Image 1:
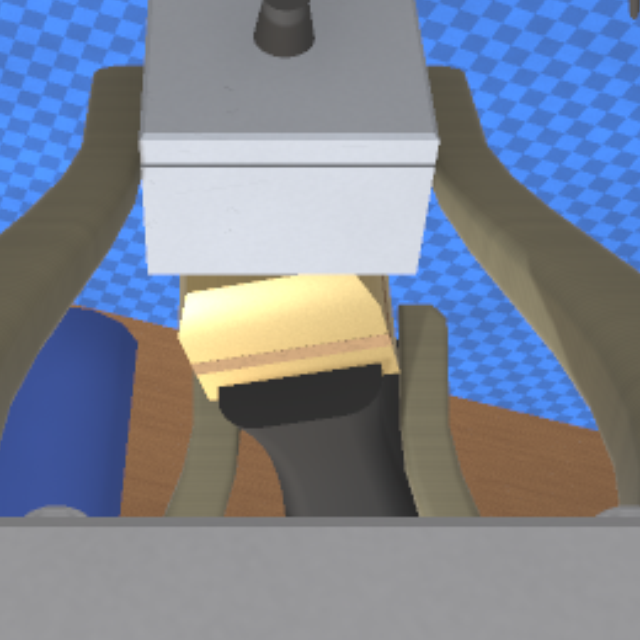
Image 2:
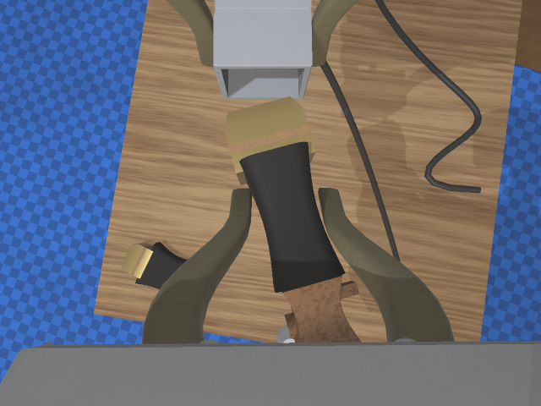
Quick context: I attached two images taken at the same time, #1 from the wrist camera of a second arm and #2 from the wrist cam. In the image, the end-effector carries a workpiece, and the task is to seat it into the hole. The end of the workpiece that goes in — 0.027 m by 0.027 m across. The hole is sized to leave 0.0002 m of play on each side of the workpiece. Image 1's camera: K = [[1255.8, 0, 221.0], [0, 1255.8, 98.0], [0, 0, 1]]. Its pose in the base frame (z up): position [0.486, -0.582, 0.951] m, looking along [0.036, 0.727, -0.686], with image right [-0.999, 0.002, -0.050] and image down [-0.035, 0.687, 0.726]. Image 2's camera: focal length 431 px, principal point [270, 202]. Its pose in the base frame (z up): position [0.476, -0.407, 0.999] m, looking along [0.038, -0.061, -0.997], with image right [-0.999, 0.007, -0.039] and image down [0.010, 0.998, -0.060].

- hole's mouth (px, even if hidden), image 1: [277, 177]
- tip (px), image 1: [264, 216]
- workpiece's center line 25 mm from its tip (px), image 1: [304, 322]
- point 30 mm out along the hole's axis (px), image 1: [271, 317]
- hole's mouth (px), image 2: [263, 84]
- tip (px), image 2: [259, 114]
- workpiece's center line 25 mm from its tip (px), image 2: [278, 180]
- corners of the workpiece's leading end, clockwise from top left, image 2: [228, 112], [290, 96], [286, 115], [233, 130]
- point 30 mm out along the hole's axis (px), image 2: [263, 167]
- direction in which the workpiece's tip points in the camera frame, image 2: [-0.27, -0.96, 0.10]
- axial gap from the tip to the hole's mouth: 10.2 mm
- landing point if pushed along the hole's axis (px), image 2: [259, 86]
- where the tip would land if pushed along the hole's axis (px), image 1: [266, 164]
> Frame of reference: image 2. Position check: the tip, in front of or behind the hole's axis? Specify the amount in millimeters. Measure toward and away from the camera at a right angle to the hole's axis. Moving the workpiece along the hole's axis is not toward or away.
2.3 mm behind
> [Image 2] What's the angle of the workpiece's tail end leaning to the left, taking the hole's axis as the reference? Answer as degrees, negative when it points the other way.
-15
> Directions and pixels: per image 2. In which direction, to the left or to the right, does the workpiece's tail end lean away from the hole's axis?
right
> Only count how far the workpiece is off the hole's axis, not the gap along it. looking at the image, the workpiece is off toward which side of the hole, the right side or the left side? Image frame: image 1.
the left side
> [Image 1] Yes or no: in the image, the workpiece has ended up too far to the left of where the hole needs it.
Yes
